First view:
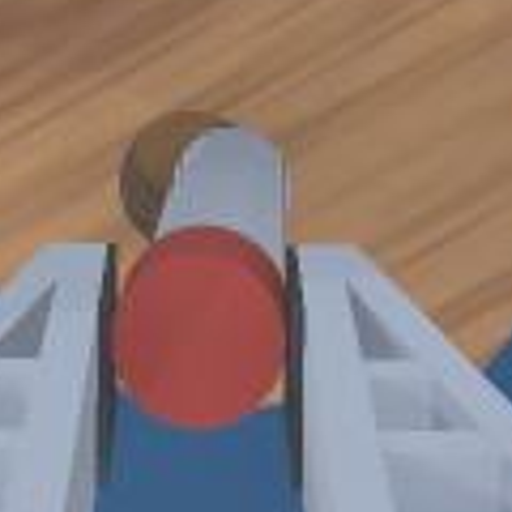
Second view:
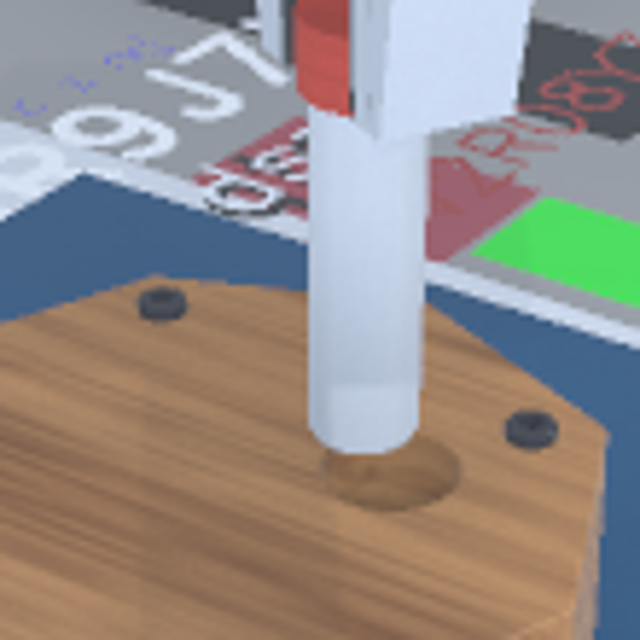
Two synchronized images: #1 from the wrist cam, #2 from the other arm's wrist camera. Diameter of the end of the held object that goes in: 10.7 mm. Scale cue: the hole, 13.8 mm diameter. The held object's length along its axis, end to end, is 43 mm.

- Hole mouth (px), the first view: (191, 183)
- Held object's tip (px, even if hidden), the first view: (232, 181)
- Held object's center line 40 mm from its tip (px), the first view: (200, 327)
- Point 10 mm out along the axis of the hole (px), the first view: (187, 213)
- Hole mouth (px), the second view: (390, 470)
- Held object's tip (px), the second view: (363, 425)
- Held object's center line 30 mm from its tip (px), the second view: (368, 145)
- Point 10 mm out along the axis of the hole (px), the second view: (391, 380)
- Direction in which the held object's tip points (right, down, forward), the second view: [-0.05, 0.83, 0.56]
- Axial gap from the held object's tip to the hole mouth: 3 mm
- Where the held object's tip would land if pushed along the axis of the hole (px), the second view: (363, 452)
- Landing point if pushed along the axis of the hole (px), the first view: (233, 173)
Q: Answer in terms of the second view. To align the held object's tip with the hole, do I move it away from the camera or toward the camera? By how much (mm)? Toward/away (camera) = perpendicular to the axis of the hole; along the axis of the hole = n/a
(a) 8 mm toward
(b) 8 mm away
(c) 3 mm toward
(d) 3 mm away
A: c
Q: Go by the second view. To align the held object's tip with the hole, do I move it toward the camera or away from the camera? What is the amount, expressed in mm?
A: Toward, 3 mm
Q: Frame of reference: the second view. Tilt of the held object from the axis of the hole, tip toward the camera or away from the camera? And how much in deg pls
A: Away, 2°
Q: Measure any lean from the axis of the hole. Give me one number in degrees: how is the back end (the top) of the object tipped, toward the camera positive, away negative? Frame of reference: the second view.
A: +2°
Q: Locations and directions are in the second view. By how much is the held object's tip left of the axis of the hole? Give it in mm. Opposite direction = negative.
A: 3
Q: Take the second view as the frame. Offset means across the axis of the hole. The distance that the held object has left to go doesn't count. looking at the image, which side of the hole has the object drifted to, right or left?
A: left
